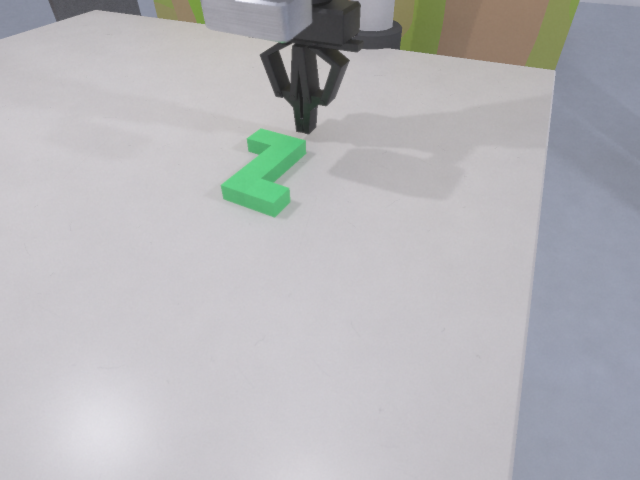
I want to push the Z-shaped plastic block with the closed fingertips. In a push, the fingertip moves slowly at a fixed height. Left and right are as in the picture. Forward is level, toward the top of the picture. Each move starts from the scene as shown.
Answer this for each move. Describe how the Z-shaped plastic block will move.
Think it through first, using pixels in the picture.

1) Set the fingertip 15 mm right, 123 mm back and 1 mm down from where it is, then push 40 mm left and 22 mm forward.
Center of mass: (267, 168)
Path: (323, 210) to (270, 192)
Looking along the push, its line passes 29 mm left of the center of mass.
Pushing on the left turns it clockwise.
Answer: It slides, and turns clockwise by about 15° (seen from above).

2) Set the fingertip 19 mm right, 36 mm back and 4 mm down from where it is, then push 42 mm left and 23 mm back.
Center of mass: (267, 168)
Path: (327, 152) to (277, 167)
The line of the push goes through the center of mass.
The fingertip meets that side 58° from head-on, so it slides along it, and the force ends up right of the center of mass.
That turns it counterclockwise.
Answer: It slides, and turns counterclockwise by about 10° (seen from above).

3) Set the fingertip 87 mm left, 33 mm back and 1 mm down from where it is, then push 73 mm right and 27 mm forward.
Center of mass: (267, 168)
Path: (207, 149) to (291, 134)
Looking along the push, its line passes 48 mm left of the center of mass.
Pushing on the left turns it clockwise.
Answer: It slides, and turns clockwise by about 25° (seen from above).
